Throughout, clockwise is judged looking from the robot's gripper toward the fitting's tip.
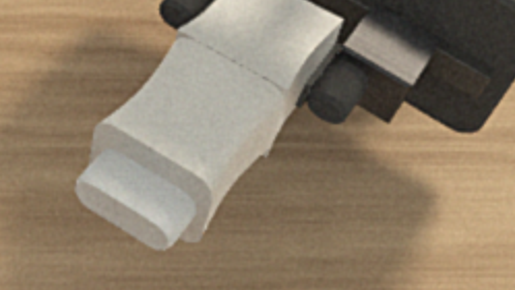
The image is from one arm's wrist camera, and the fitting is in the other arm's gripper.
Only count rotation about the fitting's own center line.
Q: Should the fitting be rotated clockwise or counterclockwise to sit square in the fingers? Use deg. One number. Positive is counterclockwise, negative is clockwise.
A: +4
